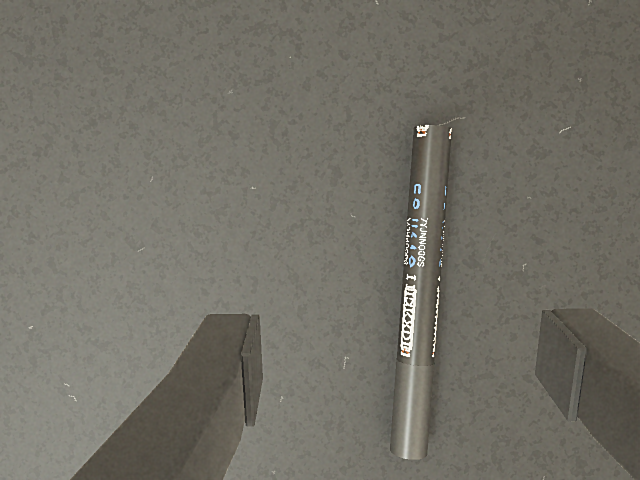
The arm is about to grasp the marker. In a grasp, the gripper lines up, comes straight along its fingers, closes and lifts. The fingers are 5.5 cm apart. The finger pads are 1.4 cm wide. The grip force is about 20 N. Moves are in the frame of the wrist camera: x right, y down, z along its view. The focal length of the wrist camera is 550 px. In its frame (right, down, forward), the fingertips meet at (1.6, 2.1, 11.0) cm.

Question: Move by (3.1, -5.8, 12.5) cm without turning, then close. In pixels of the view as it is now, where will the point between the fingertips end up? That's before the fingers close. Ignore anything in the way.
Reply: (430, 152)

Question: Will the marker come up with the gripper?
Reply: Yes.
